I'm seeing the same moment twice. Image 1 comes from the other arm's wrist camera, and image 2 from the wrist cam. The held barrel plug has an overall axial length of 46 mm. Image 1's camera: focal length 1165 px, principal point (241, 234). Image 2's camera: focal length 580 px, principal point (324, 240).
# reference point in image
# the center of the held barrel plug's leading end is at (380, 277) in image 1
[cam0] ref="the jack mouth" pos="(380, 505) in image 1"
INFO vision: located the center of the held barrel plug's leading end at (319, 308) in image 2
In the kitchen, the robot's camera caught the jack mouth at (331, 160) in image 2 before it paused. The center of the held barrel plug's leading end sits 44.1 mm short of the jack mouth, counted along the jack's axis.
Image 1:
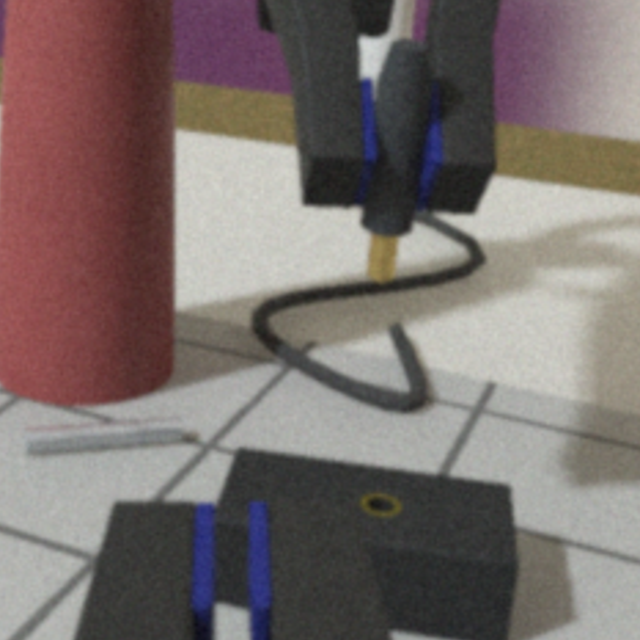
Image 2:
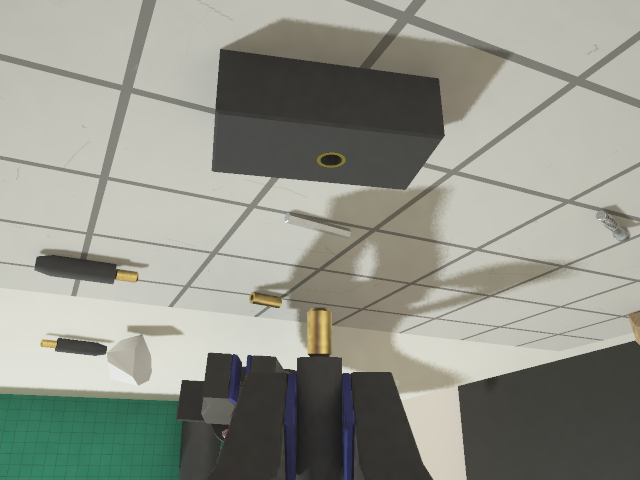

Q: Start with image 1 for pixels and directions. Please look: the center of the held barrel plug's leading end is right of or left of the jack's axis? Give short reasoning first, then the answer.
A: Tip at (380, 277), jack at (380, 505)
Gap along the axis ≈ 44.1 mm
Pushed straight in, it lands at (358, 481)
Its miss has a component of 24.4 px left
Scale that way ≈ 5.05 px/mm
Offset = 24.4 / 5.05 = 4.8 mm
Answer: Left
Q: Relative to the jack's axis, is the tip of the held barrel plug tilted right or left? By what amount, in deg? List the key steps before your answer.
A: Tip at (380, 277)
30 mm back along its center line: (398, 130)
If it were straight, that would be at (396, 123)
The difference has a component of 3.4 px right
At about 5.54 px/mm, that's 3.4 / 5.54 = 0.6 mm
Its tail end leans asin(0.6 / 30) = 1° that way, so its tip points left
Answer: Left, 1°
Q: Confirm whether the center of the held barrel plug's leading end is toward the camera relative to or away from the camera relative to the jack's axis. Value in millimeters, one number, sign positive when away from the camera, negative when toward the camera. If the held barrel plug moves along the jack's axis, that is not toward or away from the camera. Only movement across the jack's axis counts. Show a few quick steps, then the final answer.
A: Image 1: tip at (380, 277), jack at (380, 505)
Image 2: tip at (319, 308), jack at (331, 160)
Let g be the gap along the axis, d the offset away from image 1's camera, and s the offset to the right in image 1
s ≈ -4.8 mm
In image 1 it looks 42.1 mm out along the axis: 0.86 g + 0.5 d + 0.01 s = 42.1
In image 2 it looks 33.4 mm out along the axis: 0.86 g - 0.5 d + 0.11 s = 33.4
Solving: g = 44.2 mm, d = 8.2 mm
Answer: 8.2
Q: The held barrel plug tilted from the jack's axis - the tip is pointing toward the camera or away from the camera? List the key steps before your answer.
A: If it were straight, the held barrel plug would be seen about 71° from end-on
It's seen about 62° from end-on
Its tail end leans 71 - 62 = 9° toward the camera, so its tip points away from the camera
Answer: Away
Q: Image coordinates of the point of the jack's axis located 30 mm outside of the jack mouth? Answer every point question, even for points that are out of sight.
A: (396, 364)
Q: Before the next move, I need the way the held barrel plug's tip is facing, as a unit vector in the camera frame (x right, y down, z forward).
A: [-0.06, 0.89, 0.45]
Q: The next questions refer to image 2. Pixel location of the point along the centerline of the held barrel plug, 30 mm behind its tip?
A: (319, 448)
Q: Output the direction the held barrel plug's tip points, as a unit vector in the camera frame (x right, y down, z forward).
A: [0.00, -0.97, 0.25]
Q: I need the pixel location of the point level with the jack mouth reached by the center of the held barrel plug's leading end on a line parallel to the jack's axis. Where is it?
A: (319, 142)
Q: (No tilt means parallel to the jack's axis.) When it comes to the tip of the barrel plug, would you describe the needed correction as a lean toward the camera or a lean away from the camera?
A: Away
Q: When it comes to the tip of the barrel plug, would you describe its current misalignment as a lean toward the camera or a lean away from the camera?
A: Toward
